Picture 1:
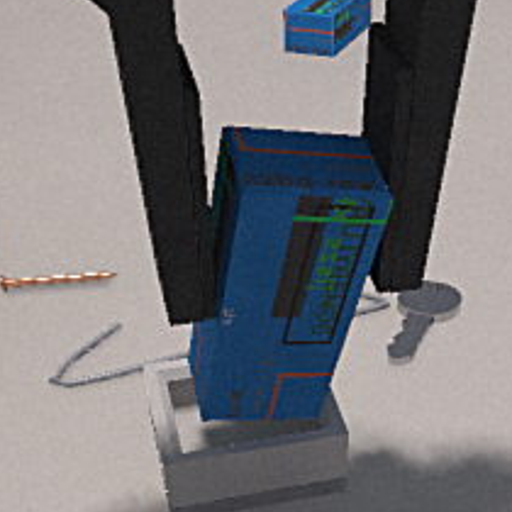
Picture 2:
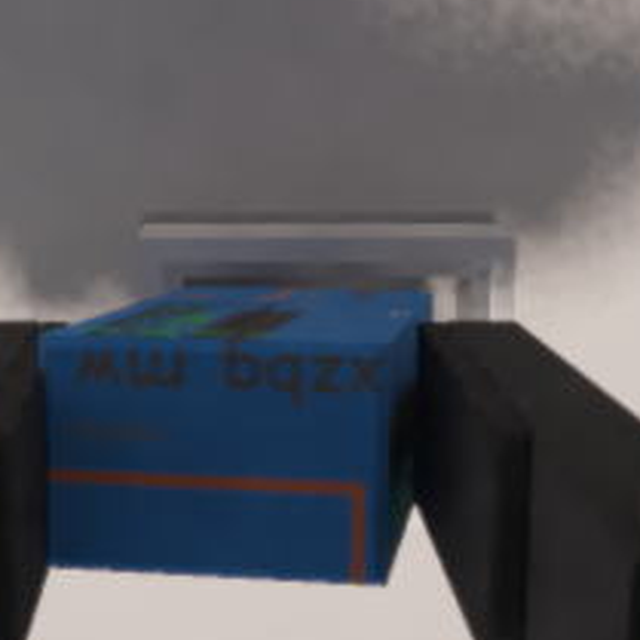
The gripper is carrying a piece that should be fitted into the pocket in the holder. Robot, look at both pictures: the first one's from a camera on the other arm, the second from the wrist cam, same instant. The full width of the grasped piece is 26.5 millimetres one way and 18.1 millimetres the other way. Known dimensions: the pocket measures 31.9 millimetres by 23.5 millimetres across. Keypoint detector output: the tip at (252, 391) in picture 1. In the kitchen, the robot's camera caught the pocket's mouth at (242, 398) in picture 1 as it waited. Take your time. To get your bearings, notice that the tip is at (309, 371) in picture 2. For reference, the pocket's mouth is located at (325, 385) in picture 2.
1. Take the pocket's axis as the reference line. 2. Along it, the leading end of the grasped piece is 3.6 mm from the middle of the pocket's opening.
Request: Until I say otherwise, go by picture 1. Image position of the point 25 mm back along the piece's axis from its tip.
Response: (273, 303)

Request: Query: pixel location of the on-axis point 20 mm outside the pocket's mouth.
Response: (238, 327)

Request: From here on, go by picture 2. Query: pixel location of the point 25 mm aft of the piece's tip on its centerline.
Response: (273, 403)

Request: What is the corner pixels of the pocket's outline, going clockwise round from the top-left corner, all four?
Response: (181, 280), (472, 280), (466, 487), (182, 487)

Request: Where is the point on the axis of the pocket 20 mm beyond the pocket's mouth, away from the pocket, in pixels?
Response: (338, 427)

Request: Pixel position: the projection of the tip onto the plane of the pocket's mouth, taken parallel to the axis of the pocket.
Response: (307, 365)

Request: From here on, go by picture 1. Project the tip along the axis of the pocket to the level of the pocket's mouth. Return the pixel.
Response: (252, 403)

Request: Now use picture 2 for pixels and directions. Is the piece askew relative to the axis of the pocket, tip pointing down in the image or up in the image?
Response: Down

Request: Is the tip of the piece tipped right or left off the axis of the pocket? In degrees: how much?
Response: 10.9 degrees right

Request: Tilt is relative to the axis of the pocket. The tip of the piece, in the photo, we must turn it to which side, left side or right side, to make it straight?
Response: left

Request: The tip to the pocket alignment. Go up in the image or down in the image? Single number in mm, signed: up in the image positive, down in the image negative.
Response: -2.2

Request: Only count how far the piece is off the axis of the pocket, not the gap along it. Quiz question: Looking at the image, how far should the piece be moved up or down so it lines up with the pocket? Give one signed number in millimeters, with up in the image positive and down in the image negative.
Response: -2.2 mm

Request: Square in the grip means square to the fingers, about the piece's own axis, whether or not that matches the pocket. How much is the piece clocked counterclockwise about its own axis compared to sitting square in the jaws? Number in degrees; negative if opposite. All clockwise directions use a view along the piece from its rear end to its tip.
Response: -0.5

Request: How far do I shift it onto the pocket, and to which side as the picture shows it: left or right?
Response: 2.0 mm to the right

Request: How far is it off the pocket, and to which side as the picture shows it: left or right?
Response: 2.0 mm to the left

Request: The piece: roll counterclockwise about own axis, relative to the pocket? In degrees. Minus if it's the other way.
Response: 0.0
